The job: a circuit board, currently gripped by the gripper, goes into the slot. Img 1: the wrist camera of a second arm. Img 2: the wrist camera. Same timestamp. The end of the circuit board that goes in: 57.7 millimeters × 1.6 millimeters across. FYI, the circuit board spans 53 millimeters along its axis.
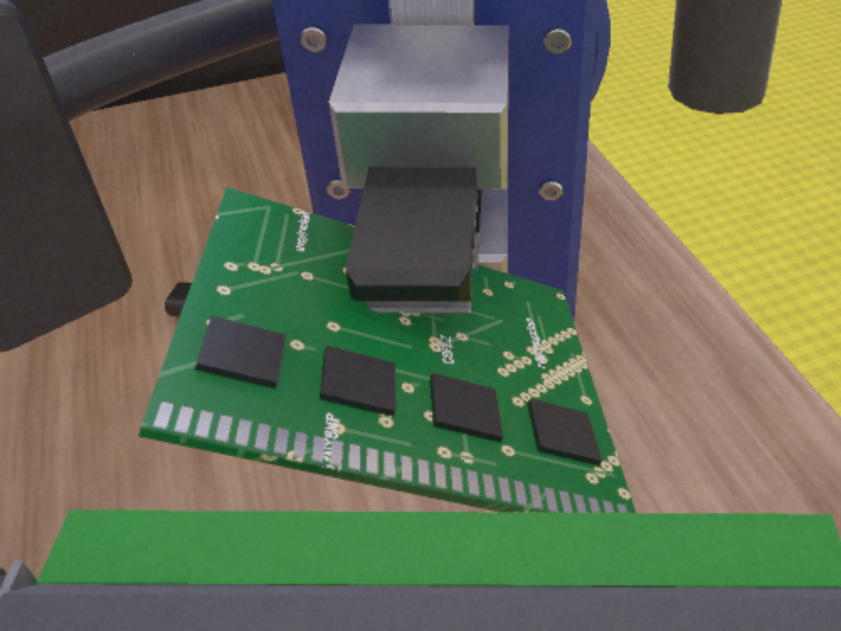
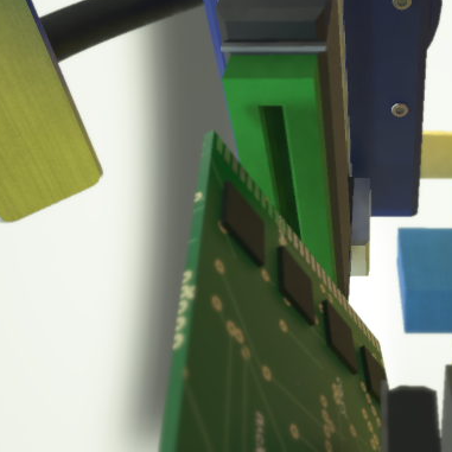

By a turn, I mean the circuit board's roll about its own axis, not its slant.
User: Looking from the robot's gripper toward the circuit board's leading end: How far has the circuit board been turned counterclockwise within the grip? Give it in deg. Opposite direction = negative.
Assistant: 25.2
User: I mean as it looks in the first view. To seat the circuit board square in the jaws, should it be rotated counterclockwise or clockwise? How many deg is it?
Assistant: counterclockwise, 25.2°
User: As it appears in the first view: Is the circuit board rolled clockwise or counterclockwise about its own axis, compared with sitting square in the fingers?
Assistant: clockwise
